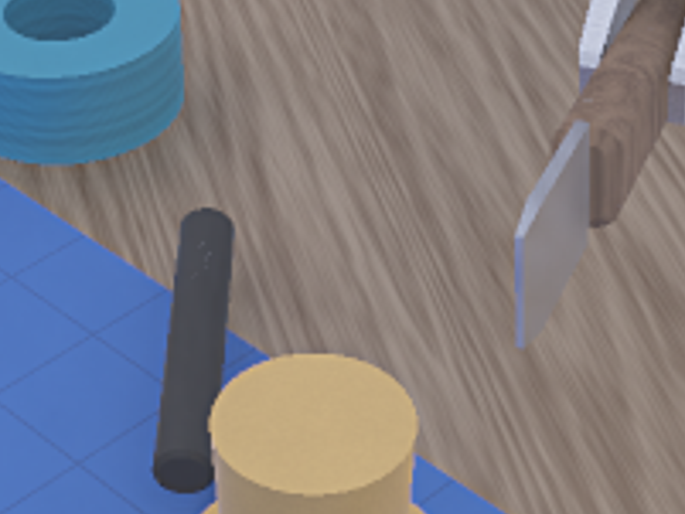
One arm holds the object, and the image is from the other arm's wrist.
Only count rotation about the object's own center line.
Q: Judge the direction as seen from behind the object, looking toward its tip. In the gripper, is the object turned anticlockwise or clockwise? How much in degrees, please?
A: 7° clockwise
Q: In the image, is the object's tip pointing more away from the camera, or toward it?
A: Toward
